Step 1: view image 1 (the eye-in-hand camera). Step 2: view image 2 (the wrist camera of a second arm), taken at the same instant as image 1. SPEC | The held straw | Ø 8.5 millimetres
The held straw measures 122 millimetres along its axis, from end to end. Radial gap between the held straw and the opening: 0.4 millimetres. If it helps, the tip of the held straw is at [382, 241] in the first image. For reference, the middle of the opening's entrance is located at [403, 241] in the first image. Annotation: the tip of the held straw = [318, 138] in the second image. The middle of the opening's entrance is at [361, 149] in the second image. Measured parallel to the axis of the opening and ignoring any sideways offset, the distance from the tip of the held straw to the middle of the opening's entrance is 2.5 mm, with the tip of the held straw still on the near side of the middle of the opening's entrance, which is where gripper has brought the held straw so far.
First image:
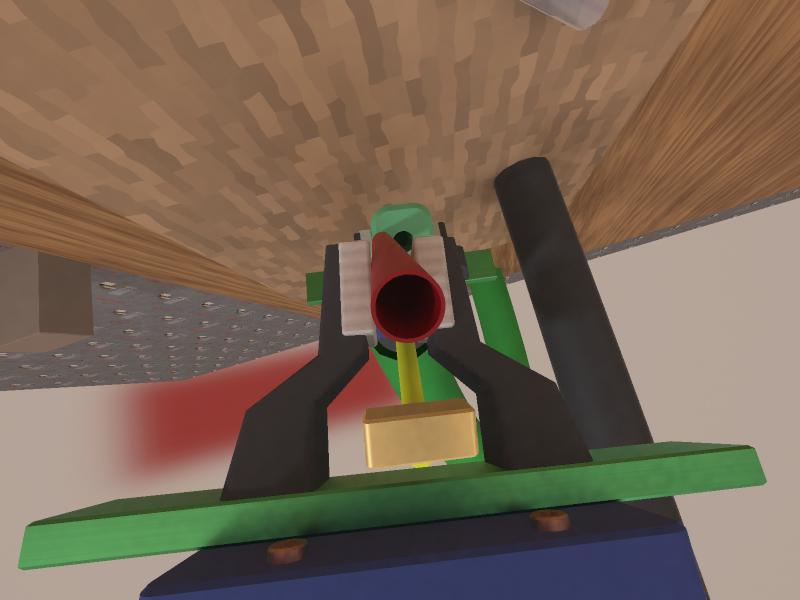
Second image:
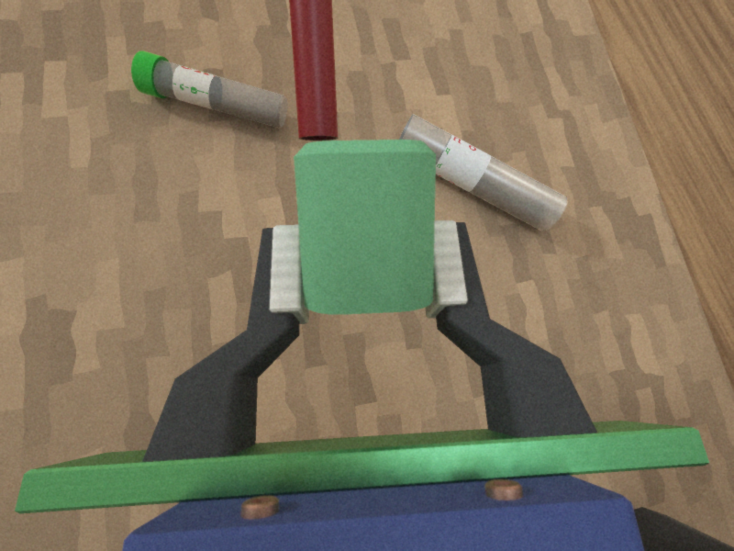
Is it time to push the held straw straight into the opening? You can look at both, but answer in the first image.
No. Move the held straw 9.4 mm right. Then slide it straight in.
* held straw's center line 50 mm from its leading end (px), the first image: [386, 251]
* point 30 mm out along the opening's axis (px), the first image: [410, 246]
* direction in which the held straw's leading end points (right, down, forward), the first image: [-0.08, -0.20, 0.98]
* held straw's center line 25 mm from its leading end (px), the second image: [311, 6]
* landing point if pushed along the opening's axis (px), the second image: [319, 150]
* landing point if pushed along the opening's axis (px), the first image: [382, 241]

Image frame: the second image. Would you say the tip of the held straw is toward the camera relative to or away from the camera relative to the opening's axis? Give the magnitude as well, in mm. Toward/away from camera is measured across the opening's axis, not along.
away, 1.6 mm

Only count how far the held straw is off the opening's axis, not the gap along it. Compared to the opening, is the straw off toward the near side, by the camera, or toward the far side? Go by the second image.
Toward the far side, 1.6 mm.
